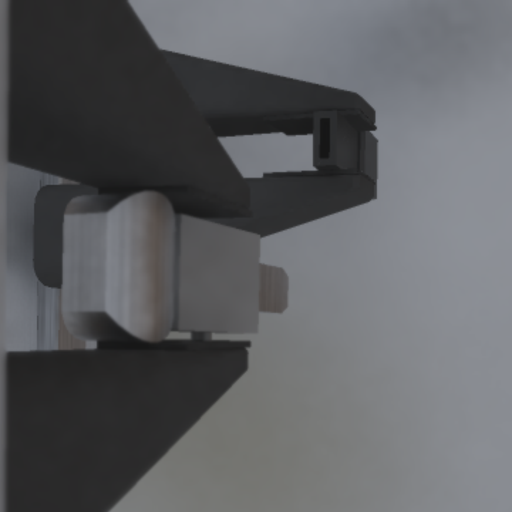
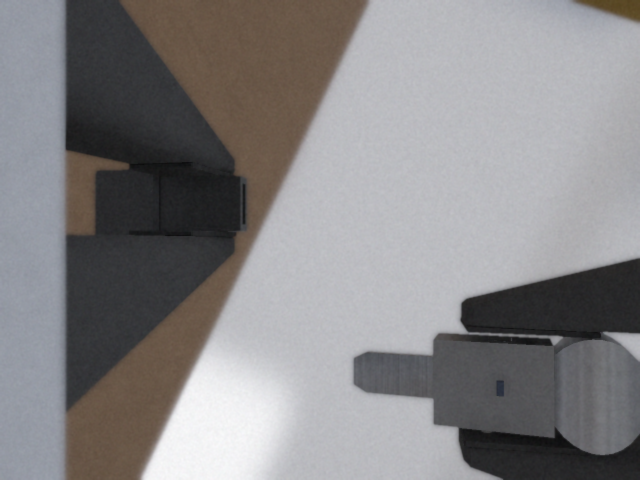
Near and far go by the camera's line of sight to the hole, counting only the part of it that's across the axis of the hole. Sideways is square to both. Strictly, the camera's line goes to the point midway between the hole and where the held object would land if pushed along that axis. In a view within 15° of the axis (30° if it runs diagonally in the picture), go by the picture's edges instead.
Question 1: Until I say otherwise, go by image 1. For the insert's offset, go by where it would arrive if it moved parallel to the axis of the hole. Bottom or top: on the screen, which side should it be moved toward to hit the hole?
top
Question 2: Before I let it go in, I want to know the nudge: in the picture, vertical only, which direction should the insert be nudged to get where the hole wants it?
Up
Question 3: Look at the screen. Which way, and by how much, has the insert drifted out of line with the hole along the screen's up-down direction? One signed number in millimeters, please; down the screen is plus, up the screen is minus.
+28.5 mm
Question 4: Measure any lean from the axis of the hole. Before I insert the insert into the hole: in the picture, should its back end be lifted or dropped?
Lifted
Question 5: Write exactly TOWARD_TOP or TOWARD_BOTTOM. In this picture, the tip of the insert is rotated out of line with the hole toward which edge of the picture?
TOWARD_TOP
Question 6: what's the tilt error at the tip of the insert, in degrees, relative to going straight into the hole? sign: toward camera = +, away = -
+8°
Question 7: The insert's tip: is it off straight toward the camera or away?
Toward, by 8°.
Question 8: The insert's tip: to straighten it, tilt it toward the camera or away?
Away, by 8°.
